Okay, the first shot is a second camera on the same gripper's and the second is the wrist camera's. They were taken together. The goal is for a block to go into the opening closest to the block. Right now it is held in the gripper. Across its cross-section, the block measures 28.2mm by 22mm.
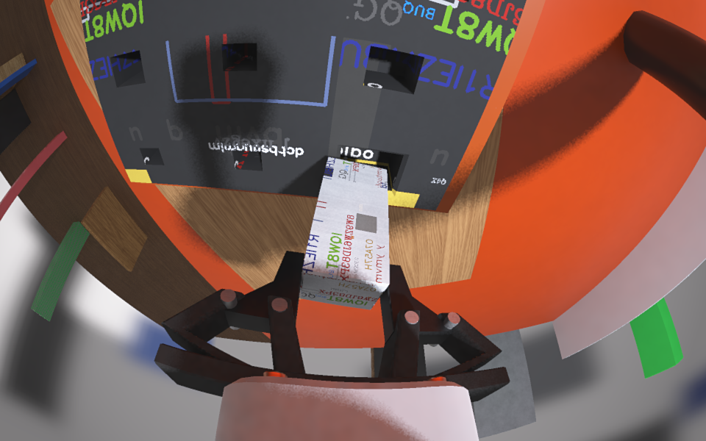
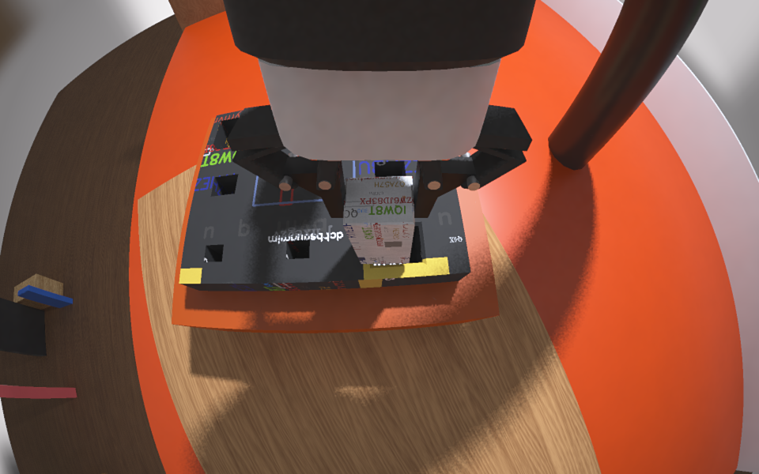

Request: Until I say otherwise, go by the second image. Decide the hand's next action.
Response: Swing the block's back end 4 degrees right, pivoting on its tip. Roll it 4 degrees counterclockwise, as seen from its back end. Move the block 6.9 mm right and 4.0 mm farther from the camera. Then push it straight in.
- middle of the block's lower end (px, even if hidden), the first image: [353, 179]
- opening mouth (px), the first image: [368, 172]
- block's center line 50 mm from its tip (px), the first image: [343, 265]
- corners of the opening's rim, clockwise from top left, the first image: [341, 148], [404, 157], [392, 193], [335, 187]
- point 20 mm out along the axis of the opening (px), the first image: [370, 200]
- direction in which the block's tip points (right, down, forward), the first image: [0.07, -0.74, 0.67]
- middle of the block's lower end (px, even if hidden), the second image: [384, 246]
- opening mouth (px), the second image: [396, 244]
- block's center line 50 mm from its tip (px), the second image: [380, 211]
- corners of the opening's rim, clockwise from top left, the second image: [371, 227], [419, 224], [423, 261], [373, 264]
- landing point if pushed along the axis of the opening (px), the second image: [384, 248]
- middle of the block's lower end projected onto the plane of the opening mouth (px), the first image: [353, 174]
